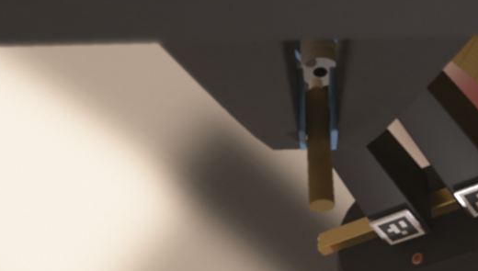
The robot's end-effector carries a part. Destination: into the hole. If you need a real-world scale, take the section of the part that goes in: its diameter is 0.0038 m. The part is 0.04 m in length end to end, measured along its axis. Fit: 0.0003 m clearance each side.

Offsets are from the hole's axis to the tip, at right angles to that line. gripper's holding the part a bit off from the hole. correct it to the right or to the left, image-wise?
to the right
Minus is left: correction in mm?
1.4 mm
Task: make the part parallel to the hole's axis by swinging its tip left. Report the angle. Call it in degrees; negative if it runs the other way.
-1
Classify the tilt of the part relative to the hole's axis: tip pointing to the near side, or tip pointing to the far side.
near side
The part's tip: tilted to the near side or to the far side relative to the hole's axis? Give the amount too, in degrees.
4 degrees to the near side
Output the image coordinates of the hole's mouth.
[320, 72]
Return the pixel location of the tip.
[315, 81]
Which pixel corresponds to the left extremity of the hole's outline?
[312, 72]
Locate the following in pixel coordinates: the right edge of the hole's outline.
[327, 72]
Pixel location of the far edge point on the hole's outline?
[320, 77]
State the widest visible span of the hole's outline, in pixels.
15
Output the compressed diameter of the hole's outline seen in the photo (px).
11
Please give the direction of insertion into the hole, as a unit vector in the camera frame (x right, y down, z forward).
[-0.04, -0.81, 0.59]
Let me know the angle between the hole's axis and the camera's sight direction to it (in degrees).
45
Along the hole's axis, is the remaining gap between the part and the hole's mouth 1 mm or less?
no
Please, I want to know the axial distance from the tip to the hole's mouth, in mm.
3.8
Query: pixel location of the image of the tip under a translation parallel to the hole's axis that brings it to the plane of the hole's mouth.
[315, 72]
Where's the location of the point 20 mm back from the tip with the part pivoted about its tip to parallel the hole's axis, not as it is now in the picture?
[317, 135]
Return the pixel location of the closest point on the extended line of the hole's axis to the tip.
[320, 81]
